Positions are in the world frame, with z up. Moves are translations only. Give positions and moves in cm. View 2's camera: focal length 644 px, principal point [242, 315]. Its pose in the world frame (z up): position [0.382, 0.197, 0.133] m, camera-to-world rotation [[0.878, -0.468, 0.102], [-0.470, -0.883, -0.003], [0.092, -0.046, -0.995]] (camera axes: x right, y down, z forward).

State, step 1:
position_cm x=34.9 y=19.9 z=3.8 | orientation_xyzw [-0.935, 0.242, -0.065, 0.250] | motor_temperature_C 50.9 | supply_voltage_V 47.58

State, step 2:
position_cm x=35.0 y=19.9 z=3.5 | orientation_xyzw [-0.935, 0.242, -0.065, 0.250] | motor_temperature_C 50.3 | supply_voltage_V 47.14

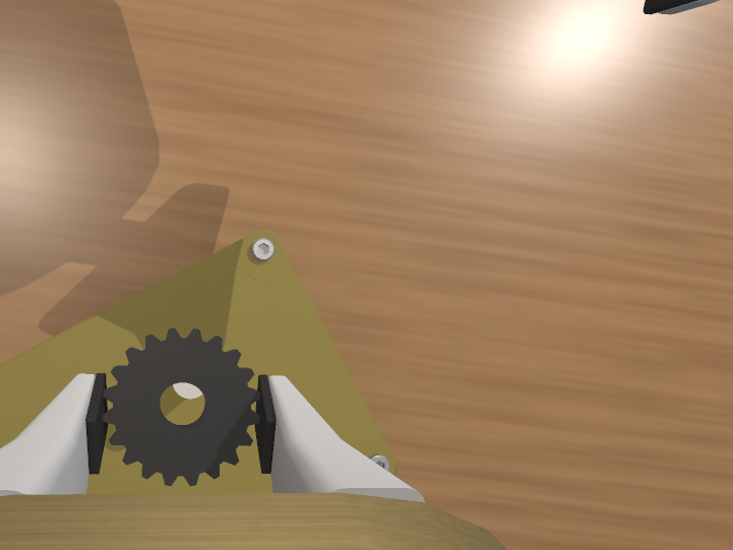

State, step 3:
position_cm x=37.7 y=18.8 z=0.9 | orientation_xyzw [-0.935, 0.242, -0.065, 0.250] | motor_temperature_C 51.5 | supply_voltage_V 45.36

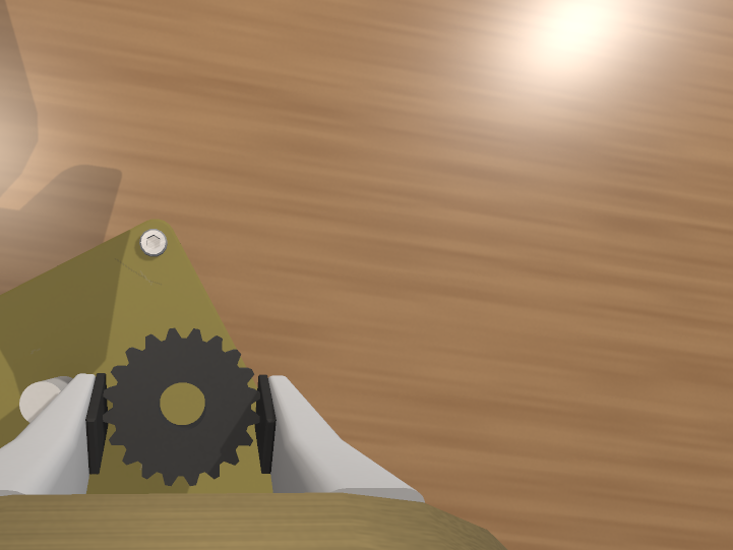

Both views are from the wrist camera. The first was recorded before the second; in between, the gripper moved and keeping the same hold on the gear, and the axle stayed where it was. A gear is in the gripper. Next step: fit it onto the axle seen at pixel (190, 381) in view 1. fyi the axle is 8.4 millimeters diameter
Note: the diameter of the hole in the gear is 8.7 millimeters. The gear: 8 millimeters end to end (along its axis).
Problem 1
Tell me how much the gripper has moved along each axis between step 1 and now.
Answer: x=2.8 y=-1.1 z=-2.9
